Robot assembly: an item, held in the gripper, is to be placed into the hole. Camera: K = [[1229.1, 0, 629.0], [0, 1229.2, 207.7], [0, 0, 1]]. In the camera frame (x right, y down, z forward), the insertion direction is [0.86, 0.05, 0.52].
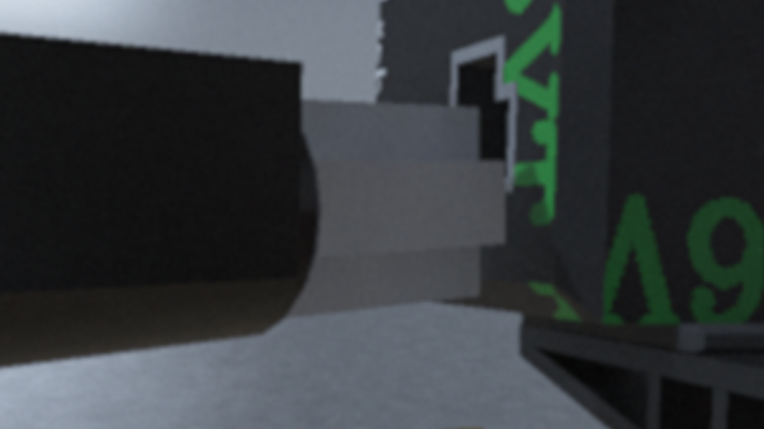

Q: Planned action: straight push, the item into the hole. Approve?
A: No. Swing the item's tail end 3 degrees up in the image and 21 degrees away from the camera, pivoting on its leading end. Move the item 4.0 mm up in the image and 6.1 mm away from the camera. Then slide it straight in.
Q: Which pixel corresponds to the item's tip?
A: (444, 201)
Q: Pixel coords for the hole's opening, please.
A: (474, 142)
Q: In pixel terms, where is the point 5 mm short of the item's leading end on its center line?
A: (384, 203)
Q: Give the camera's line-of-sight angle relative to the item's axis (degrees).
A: 46
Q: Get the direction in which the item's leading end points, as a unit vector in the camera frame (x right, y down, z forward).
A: [0.61, -0.03, 0.79]
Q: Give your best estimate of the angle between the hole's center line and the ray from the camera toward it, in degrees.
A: 66
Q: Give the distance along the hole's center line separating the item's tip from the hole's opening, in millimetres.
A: 4.4
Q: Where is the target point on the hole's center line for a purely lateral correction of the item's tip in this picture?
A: (414, 137)
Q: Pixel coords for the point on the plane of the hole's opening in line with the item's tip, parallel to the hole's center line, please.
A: (507, 205)
